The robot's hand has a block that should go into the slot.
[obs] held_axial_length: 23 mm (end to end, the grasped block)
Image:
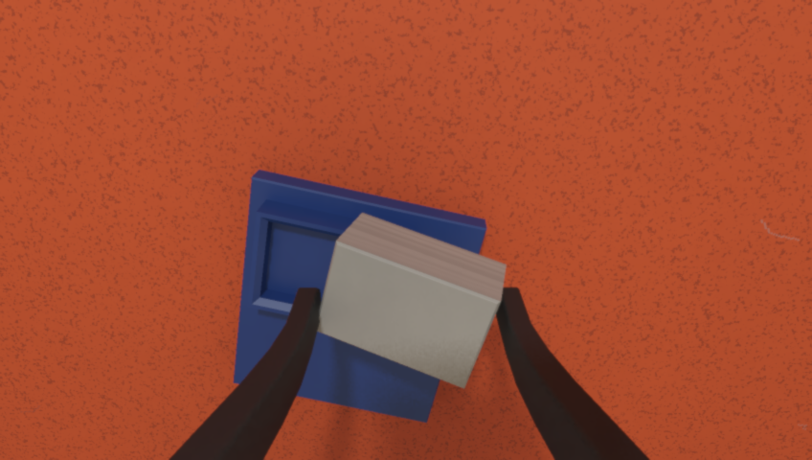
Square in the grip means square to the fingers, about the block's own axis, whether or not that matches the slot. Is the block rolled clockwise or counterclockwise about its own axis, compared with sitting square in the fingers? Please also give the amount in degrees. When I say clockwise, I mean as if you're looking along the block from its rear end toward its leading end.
clockwise, 16°
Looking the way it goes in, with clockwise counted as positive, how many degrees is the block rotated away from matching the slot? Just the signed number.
+3
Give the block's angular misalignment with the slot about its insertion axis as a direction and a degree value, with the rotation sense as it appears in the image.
clockwise 3 deg
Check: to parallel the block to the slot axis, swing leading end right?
no
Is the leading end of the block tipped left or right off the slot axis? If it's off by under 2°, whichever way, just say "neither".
right
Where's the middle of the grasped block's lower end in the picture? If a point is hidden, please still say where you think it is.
(419,278)
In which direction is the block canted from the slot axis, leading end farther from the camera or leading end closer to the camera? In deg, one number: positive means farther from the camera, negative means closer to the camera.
1
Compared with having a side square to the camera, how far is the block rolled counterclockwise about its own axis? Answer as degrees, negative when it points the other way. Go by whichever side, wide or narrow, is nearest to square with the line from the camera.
6
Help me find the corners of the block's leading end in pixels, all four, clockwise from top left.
(364,214), (503,264), (472,340), (344,291)
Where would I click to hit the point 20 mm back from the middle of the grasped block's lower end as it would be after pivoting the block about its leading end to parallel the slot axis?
(417,315)
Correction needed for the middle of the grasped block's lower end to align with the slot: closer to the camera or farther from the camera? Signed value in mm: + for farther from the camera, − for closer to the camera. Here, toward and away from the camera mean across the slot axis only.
14.7
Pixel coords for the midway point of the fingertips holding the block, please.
(408,299)
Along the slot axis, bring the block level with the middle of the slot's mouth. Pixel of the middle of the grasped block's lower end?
(421,259)
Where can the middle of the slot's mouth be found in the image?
(328,277)
